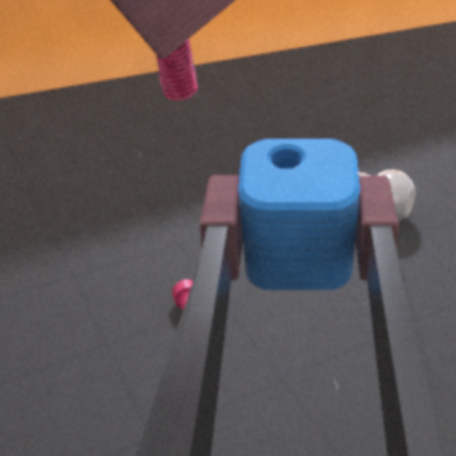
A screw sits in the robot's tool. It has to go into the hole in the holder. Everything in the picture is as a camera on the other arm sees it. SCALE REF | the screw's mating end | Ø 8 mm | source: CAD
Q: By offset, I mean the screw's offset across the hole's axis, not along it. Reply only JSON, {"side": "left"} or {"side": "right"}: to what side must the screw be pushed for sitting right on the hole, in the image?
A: {"side": "right"}
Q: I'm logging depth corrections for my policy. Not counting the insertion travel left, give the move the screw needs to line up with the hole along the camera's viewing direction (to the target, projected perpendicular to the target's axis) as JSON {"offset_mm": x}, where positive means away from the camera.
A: {"offset_mm": 8.9}
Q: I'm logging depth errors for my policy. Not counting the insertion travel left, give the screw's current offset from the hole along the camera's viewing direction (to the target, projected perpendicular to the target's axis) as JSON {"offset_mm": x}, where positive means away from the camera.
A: {"offset_mm": -8.9}
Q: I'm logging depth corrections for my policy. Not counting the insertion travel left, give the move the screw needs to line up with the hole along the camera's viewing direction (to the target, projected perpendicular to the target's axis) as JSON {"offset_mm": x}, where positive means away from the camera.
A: {"offset_mm": 8.9}
